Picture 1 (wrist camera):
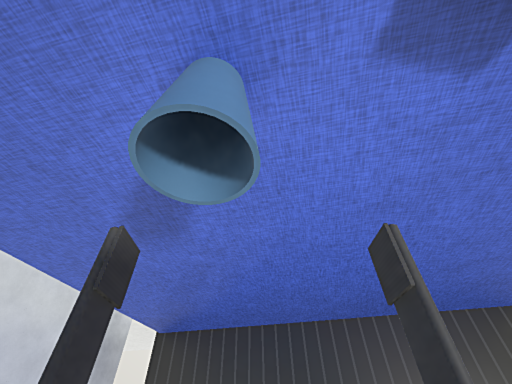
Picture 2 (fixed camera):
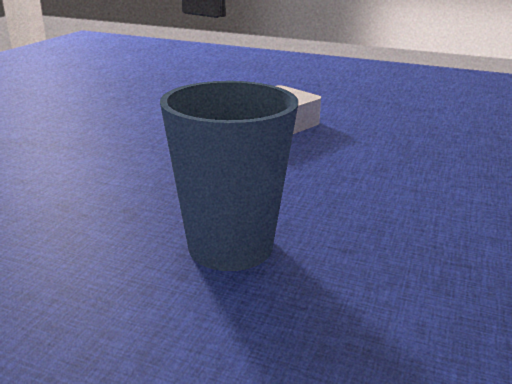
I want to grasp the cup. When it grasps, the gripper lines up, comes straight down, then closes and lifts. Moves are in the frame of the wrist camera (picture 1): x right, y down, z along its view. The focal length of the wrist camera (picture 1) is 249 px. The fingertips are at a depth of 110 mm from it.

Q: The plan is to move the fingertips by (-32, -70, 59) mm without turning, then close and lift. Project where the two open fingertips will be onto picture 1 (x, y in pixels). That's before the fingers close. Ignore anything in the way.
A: (128, 119) and (285, 118)

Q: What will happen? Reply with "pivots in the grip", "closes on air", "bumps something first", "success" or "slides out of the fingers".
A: success
